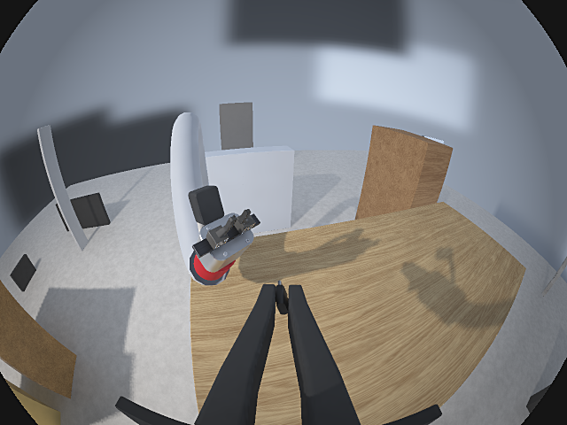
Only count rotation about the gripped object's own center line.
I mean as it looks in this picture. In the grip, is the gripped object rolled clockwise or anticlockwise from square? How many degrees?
anticlockwise, 19°
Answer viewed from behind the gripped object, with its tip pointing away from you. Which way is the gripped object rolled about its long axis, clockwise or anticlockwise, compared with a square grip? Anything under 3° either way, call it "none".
anticlockwise
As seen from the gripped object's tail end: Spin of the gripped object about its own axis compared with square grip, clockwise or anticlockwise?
anticlockwise
